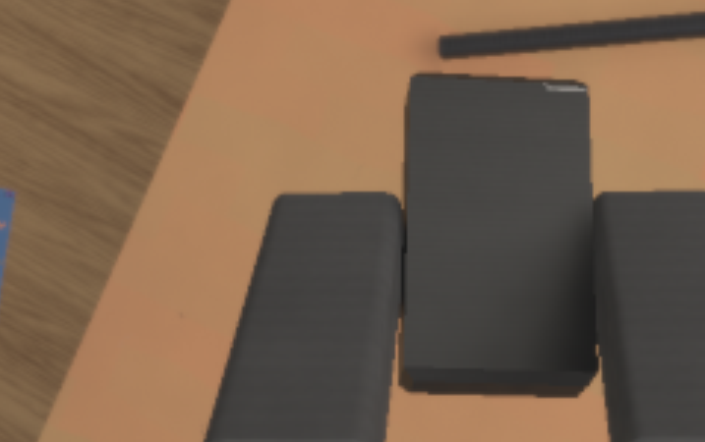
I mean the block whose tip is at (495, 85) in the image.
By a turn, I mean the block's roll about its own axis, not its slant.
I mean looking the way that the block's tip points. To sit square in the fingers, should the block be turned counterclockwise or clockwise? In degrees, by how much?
Counterclockwise, 8 degrees
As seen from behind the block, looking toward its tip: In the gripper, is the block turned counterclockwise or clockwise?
Clockwise
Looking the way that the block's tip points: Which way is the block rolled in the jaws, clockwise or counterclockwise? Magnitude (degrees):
Clockwise, 8 degrees
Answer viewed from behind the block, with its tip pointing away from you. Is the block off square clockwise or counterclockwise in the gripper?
Clockwise
